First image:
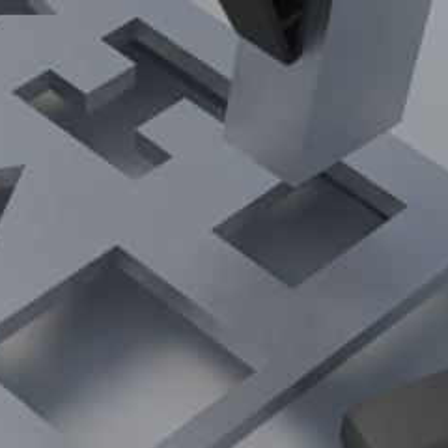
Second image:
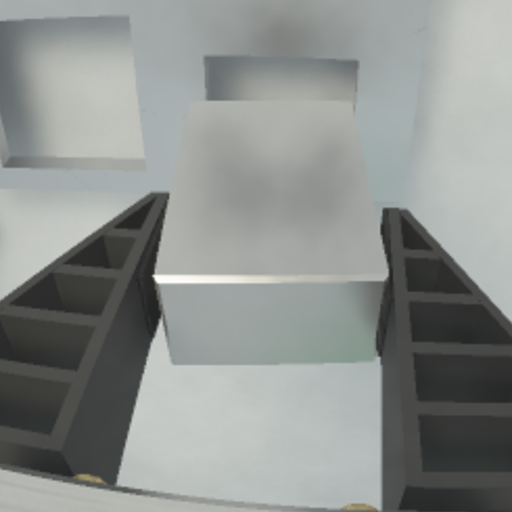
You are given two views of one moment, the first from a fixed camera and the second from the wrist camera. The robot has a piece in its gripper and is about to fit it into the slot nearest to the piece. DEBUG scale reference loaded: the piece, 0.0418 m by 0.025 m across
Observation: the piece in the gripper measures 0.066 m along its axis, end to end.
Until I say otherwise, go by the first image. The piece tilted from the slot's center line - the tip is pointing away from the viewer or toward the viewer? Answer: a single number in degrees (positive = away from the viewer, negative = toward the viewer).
-3

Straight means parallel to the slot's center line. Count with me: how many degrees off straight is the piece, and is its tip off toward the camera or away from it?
3 degrees, toward the camera.

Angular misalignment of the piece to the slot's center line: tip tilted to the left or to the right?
Left

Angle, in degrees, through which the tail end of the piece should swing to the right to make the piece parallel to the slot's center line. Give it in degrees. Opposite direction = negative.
-2

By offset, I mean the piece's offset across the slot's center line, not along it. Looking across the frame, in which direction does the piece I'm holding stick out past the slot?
To the left.

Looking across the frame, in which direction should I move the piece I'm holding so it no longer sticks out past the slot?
To the right.
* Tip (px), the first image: (311, 133)
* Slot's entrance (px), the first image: (310, 218)
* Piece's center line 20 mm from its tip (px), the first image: (325, 68)
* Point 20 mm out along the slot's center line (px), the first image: (319, 161)
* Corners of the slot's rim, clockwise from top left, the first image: (210, 230), (326, 150), (408, 206), (292, 290)
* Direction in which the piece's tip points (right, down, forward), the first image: [-0.08, 0.62, 0.78]
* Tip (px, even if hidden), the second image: (270, 140)
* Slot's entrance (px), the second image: (280, 101)
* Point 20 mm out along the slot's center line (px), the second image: (276, 134)
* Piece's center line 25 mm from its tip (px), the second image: (270, 195)
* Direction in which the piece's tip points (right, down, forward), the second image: [-0.09, -0.62, 0.78]
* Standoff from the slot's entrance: 28 mm
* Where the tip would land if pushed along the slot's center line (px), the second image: (277, 92)
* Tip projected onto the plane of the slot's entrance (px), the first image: (299, 214)

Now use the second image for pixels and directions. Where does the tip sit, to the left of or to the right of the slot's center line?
Left

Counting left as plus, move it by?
-1 mm

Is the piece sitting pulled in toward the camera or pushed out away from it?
Pulled in toward the camera, 3 mm.

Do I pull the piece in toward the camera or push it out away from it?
Push it out away from the camera, 3 mm.
